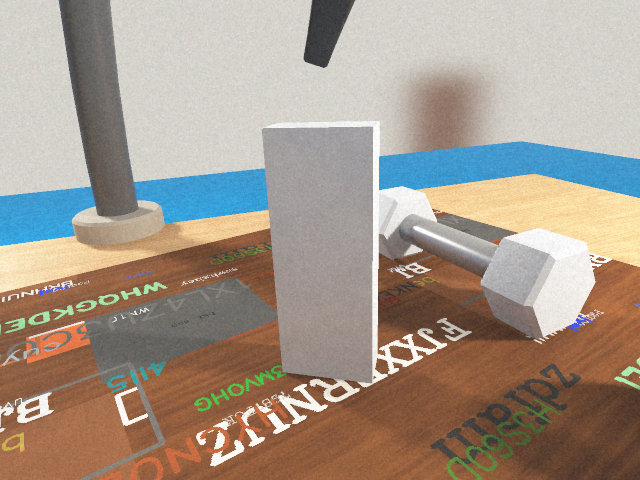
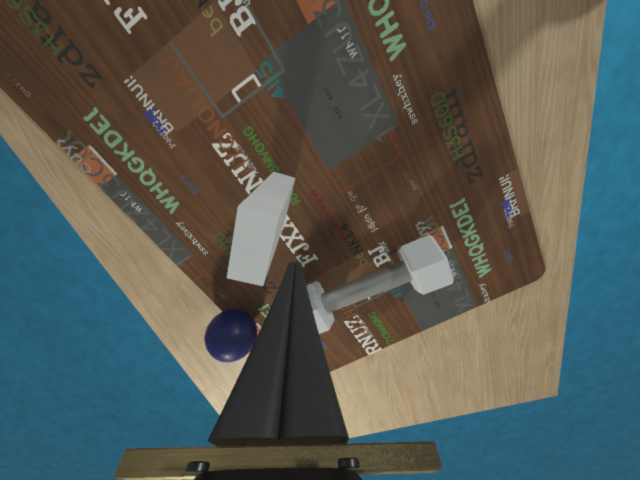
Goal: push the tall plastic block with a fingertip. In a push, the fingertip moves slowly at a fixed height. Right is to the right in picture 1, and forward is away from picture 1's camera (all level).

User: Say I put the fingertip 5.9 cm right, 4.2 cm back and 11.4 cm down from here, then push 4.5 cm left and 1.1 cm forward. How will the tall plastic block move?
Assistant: It slides along with almost no turn.

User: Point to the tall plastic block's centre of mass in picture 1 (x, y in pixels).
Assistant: (326, 257)
